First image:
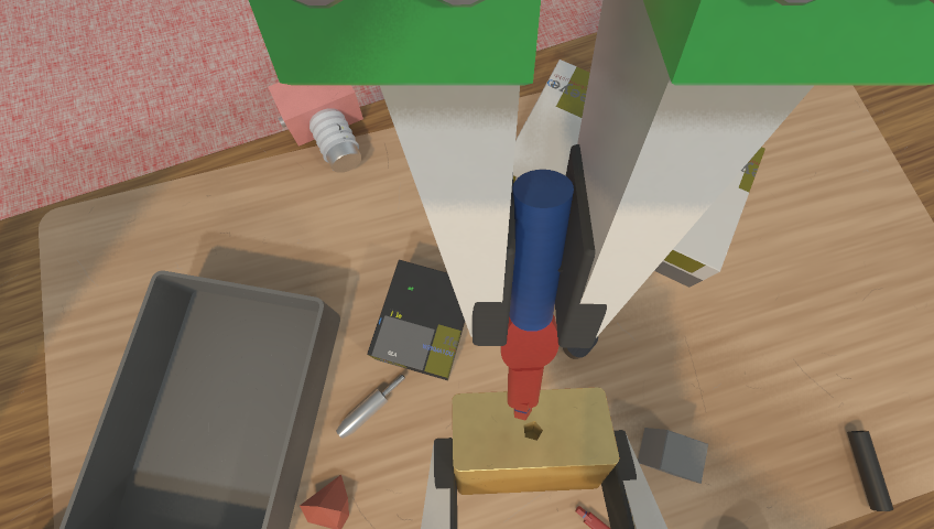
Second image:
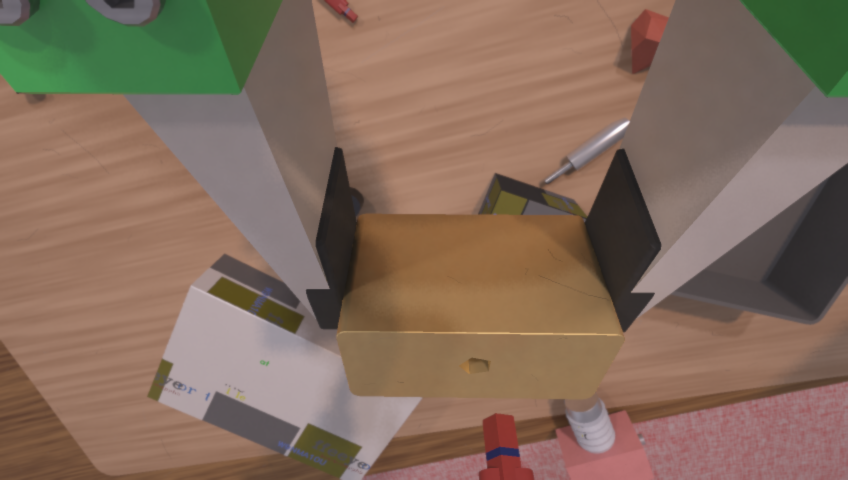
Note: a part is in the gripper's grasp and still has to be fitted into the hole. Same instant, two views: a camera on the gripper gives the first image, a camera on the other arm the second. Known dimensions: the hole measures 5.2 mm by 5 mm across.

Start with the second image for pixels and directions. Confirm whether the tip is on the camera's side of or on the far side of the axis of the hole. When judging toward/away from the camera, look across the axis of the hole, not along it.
far side
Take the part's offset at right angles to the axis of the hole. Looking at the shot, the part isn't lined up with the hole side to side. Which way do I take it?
Left
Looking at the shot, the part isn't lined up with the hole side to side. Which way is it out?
Right
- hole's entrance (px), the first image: [532, 430]
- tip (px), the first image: [521, 411]
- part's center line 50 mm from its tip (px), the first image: [531, 305]
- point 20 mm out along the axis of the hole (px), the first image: [539, 401]
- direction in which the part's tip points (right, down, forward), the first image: [0.05, 0.61, 0.79]
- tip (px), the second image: [498, 419]
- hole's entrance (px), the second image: [475, 366]
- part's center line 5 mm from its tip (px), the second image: [503, 454]
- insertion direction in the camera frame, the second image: [0.02, -0.71, 0.71]
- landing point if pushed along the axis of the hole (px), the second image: [493, 373]
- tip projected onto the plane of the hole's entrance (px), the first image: [519, 422]
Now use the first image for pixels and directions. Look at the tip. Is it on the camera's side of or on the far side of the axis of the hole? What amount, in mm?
far side, 1 mm
